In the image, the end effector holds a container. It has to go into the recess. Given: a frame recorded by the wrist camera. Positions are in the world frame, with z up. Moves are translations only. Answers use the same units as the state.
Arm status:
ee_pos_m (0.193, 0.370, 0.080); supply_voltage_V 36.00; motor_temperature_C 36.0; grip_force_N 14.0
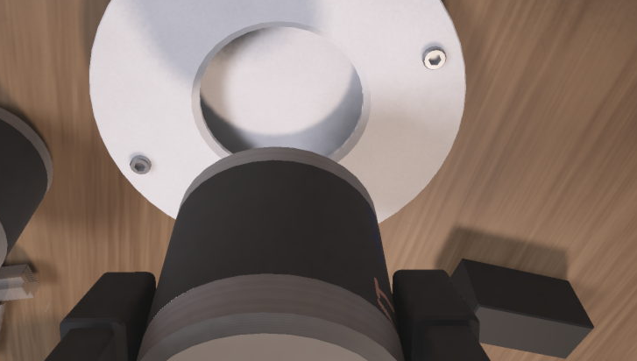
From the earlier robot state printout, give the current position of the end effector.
(0.193, 0.370, 0.080)
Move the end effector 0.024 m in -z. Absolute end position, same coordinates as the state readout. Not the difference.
(0.193, 0.370, 0.056)
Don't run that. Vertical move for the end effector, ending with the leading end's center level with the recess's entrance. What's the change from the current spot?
(0.000, 0.000, -0.041)
